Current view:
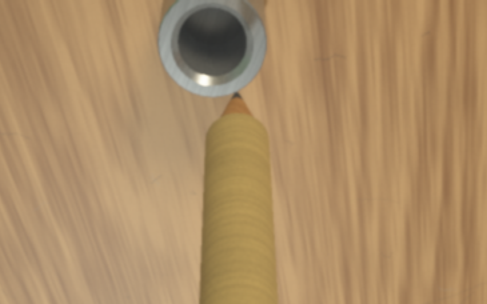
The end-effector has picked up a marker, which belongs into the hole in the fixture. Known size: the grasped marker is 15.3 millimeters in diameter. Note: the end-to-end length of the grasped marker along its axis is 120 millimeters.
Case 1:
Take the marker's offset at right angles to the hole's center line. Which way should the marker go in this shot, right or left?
It should go left.
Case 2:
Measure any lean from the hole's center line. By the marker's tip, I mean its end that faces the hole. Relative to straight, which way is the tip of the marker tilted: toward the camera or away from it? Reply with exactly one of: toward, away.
toward
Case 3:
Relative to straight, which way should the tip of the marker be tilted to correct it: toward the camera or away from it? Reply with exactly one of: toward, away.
away
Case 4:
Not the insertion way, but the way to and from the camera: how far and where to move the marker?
7.1 mm closer to the camera
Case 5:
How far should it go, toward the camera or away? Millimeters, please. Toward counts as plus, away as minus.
+7.1 mm
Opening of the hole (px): [212, 45]
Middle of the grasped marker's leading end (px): [236, 94]
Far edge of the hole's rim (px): [212, 79]
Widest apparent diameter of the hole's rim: 70 px
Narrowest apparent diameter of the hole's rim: 69 px
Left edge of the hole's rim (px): [177, 45]
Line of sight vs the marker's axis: 28°
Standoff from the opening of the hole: 12.9 mm
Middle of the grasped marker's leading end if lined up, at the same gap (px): [211, 67]
